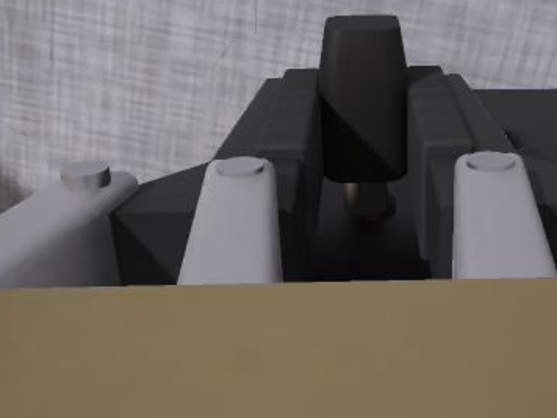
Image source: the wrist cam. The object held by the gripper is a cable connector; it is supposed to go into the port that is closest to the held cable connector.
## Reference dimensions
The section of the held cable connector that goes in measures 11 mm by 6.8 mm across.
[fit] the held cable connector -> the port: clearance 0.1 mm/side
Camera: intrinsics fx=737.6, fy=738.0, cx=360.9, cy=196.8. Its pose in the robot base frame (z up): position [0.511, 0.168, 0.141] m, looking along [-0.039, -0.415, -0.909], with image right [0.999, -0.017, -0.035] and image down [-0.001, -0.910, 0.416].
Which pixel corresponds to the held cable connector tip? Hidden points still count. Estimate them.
(365, 202)
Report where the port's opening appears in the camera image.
(374, 205)
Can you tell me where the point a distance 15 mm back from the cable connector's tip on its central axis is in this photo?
(364, 112)
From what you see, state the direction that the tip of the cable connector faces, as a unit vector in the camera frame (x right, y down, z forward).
[0.02, 0.92, 0.39]
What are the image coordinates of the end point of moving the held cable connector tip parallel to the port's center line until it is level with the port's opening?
(366, 210)
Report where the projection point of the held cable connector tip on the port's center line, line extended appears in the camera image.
(374, 197)
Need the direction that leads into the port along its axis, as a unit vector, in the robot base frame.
[0.00, -1.00, 0.00]
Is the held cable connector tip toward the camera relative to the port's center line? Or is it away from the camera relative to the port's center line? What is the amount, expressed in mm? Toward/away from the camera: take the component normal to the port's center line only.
toward, 2 mm
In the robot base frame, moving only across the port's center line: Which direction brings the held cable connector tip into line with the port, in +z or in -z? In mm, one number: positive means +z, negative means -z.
-2
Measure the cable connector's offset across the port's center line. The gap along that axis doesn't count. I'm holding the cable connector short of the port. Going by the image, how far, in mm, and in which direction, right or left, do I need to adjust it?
1 mm, right
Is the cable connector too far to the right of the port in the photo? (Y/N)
N
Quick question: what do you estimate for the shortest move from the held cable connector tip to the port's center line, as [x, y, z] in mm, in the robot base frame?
[1.3, 0.0, -1.9]
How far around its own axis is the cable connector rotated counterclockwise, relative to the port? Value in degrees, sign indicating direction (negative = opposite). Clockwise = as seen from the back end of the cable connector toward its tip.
2
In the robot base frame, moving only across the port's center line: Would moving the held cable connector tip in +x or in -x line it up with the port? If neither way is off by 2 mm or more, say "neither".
neither
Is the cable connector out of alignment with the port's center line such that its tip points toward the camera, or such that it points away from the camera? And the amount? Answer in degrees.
toward, 1°
